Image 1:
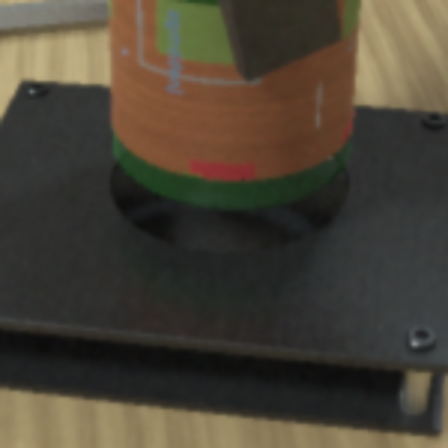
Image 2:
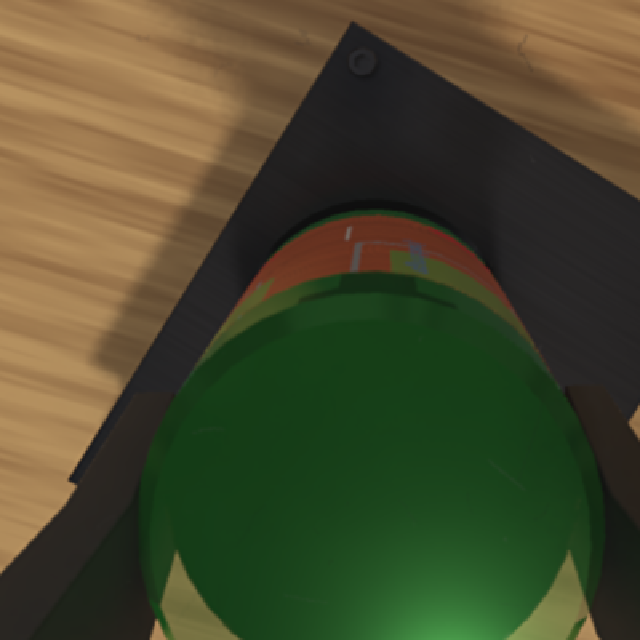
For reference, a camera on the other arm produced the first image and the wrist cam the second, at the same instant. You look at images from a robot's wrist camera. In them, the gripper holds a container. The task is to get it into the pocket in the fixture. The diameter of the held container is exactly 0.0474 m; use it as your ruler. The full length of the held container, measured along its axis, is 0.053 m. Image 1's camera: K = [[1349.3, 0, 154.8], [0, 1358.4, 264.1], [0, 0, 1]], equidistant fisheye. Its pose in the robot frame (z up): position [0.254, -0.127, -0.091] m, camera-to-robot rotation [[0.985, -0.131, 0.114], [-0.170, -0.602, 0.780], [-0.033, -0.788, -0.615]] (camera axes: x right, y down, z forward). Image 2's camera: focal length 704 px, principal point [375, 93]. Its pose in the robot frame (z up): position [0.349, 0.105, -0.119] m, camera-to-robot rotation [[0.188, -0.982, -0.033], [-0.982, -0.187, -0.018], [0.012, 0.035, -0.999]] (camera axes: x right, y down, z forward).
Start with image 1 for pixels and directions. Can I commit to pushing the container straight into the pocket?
Yes. It's lined up and straight, so push it straight in.
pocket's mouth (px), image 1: [229, 179]
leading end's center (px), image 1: [231, 149]
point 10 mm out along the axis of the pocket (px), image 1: [229, 137]
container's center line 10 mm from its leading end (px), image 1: [232, 105]
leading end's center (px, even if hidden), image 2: [375, 343]
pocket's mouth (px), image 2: [374, 330]
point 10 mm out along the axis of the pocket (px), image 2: [374, 352]
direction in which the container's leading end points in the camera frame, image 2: [0.01, -0.01, 1.00]
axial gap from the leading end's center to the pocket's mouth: 7.1 mm
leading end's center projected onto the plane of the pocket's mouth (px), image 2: [374, 328]
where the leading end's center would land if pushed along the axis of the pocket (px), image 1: [231, 178]
